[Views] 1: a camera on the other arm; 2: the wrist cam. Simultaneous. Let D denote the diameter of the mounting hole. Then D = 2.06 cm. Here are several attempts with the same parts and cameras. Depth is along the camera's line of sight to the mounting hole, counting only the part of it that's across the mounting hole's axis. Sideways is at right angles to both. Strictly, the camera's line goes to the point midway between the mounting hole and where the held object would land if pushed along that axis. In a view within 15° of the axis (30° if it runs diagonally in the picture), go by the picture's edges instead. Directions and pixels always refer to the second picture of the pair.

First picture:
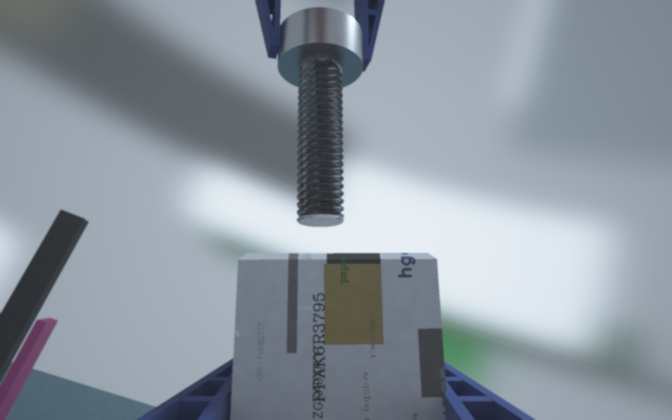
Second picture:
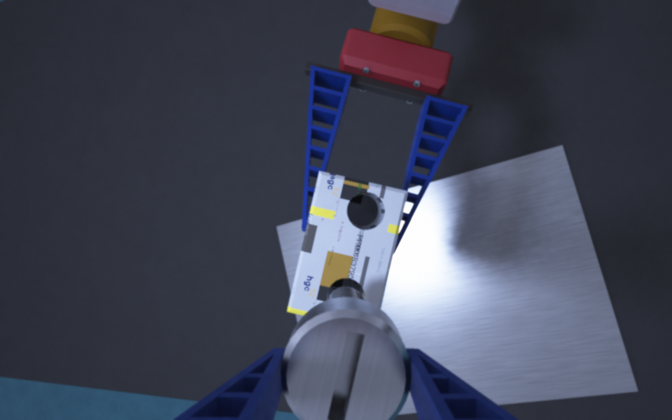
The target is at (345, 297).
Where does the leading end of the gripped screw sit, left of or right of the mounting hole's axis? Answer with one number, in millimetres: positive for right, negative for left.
0

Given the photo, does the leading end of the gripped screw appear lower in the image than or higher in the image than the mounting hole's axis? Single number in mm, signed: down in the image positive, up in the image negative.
0
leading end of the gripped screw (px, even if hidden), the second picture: (345, 306)
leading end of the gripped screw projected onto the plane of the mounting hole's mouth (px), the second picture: (345, 296)

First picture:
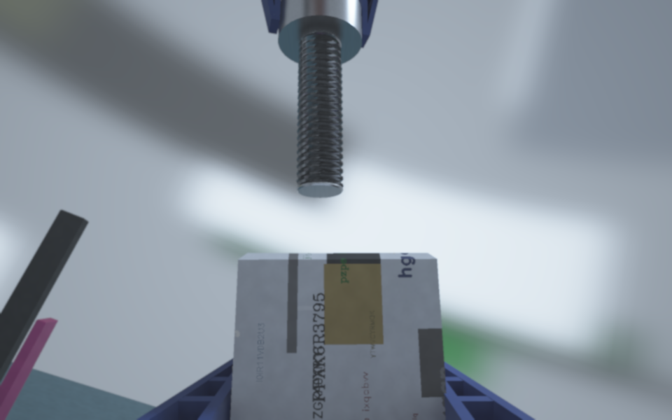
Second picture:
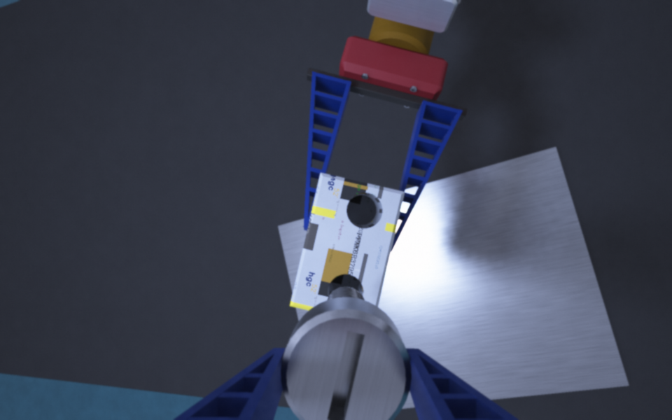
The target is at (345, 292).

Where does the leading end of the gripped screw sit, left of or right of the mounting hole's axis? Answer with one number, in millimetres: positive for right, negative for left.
0

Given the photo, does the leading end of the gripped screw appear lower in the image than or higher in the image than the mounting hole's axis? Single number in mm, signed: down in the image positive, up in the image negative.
0
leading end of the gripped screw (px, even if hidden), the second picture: (345, 306)
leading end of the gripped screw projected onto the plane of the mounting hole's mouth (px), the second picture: (345, 292)

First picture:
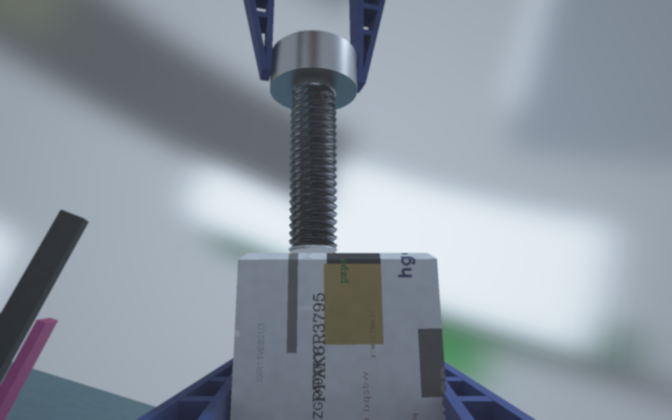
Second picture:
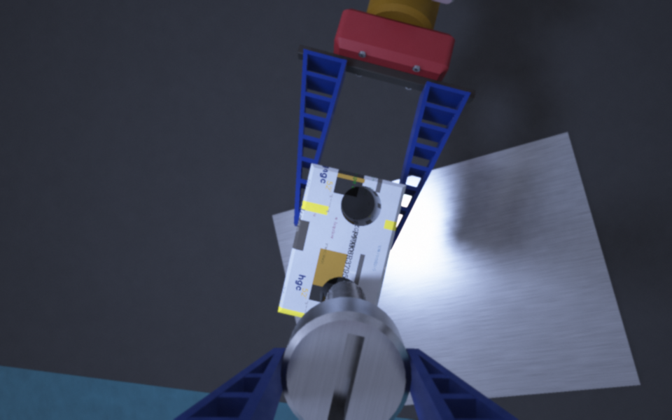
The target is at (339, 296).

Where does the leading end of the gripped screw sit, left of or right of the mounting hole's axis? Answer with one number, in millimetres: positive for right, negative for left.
3

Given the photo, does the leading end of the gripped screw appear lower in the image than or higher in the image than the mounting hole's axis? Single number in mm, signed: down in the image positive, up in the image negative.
-1
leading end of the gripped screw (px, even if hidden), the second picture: (345, 300)
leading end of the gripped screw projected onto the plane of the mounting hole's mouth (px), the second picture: (345, 295)

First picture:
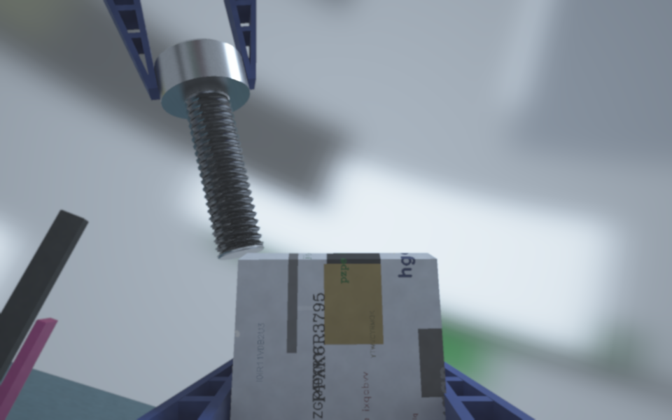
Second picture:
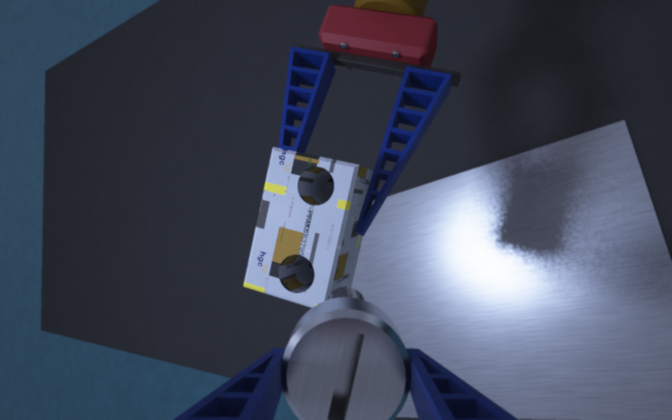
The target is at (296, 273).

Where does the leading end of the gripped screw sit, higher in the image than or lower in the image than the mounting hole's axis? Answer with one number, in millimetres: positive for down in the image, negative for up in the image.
26

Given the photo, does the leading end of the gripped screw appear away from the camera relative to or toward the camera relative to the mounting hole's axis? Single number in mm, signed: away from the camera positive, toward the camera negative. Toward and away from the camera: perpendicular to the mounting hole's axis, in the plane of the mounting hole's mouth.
-19
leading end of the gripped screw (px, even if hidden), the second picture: (345, 306)
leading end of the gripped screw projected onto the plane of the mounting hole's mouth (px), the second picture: (350, 301)
